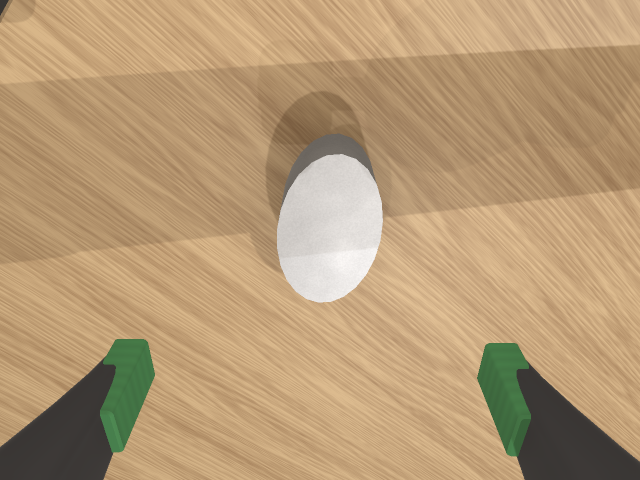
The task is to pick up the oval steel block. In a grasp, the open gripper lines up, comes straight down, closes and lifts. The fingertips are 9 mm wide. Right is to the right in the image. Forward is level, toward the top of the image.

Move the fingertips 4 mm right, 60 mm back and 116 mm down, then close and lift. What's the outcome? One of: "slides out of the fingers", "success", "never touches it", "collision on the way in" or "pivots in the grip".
slides out of the fingers

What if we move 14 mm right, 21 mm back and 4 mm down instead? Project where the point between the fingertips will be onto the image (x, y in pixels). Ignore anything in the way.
(372, 408)

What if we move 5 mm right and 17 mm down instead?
(335, 313)

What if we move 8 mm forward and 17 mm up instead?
(315, 389)

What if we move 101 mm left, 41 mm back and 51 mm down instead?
(45, 342)
